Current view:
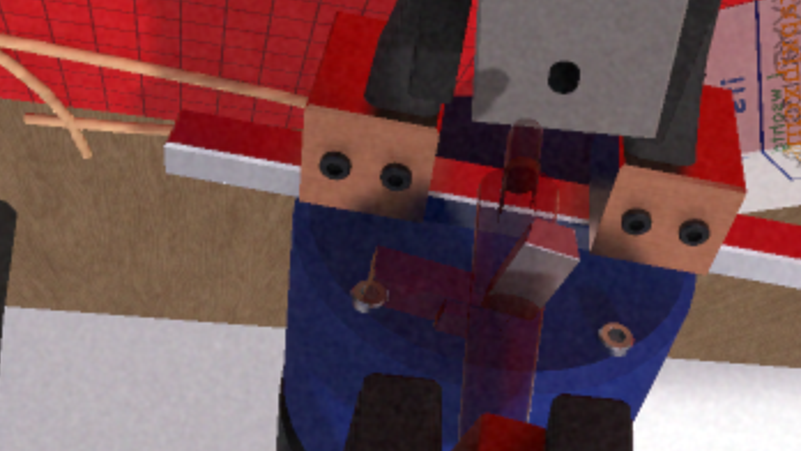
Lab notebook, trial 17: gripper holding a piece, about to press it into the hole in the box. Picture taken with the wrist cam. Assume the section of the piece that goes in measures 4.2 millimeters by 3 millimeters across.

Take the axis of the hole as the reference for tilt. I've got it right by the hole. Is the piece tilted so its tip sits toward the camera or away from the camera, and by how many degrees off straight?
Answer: Tip toward the camera, 4.3°
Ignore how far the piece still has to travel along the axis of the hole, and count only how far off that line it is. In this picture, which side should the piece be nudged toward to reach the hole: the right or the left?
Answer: It should be nudged toward the right.
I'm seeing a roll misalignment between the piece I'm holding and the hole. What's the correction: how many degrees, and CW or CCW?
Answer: 17.6° CCW
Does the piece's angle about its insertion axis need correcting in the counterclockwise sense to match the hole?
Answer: Yes.
